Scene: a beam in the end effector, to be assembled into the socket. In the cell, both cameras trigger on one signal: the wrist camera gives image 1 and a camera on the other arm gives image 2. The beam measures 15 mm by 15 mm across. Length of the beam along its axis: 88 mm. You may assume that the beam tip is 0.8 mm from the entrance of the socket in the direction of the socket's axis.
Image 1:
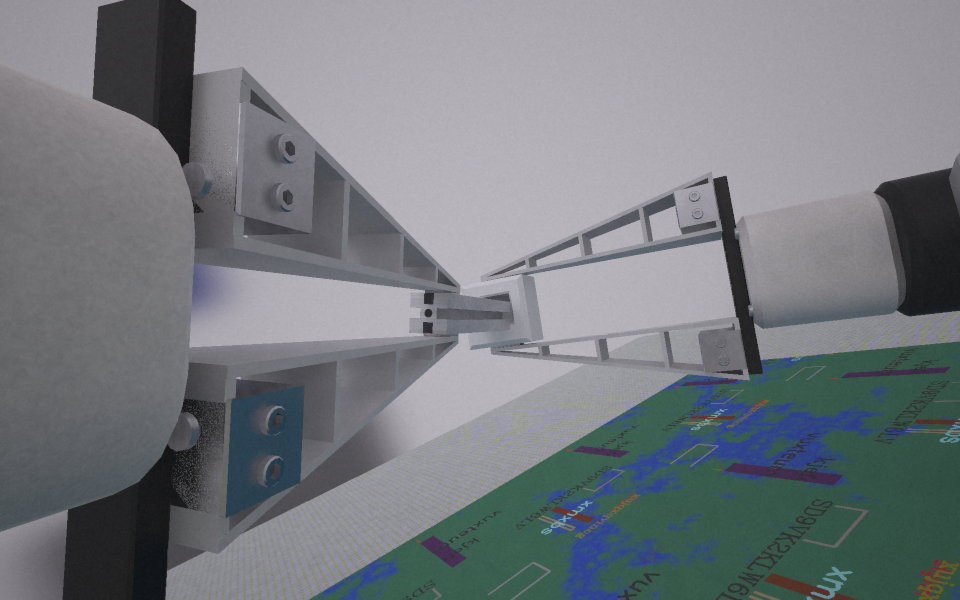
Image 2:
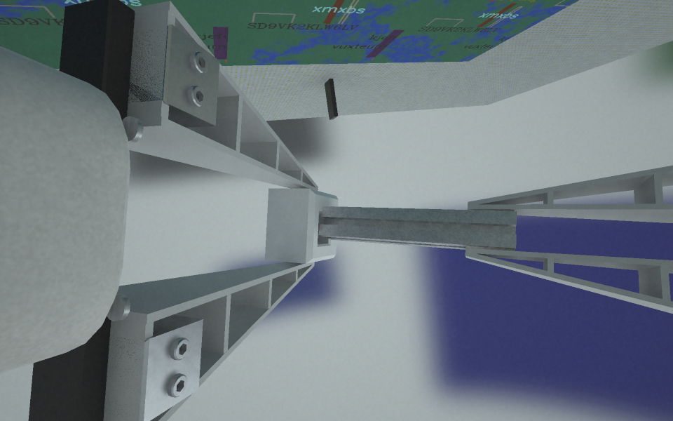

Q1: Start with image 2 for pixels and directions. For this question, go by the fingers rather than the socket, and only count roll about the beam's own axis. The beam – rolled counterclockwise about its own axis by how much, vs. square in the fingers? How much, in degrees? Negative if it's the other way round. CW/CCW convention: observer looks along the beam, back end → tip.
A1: 0
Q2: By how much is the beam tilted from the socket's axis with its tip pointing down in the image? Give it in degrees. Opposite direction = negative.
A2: 0
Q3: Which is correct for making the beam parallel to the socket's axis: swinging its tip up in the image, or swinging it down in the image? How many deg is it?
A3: 0 degrees
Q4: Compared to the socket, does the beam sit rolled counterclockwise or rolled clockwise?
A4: Clockwise
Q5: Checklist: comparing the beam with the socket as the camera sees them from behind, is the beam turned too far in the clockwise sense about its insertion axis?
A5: Yes
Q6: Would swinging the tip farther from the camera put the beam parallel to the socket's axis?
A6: No
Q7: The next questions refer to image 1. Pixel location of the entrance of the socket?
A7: [496, 310]
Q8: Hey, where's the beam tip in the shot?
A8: [496, 315]
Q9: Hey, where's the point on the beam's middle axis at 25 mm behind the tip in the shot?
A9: [482, 315]
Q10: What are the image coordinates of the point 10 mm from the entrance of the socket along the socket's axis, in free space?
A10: [490, 309]
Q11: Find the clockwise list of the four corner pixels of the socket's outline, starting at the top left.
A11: [481, 297], [508, 293], [512, 322], [485, 326]
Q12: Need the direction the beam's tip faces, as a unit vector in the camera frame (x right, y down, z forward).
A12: [0.32, 0.04, 0.95]
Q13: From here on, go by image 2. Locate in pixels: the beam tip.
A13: [326, 223]
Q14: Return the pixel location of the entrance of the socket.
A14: [325, 229]
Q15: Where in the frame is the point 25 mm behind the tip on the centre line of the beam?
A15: [371, 225]
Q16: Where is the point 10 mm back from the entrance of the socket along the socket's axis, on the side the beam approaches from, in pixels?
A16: [342, 229]
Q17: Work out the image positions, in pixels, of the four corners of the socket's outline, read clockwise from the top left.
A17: [319, 213], [331, 214], [330, 243], [318, 244]
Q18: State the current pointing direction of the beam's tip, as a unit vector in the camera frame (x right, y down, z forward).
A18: [-0.90, -0.03, 0.43]
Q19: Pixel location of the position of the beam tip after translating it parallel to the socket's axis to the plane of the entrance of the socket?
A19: [325, 223]
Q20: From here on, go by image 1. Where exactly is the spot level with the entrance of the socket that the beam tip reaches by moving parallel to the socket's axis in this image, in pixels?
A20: [497, 315]
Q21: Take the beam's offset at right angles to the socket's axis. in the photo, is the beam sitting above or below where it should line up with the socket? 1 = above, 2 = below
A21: 2
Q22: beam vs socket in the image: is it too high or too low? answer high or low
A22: low
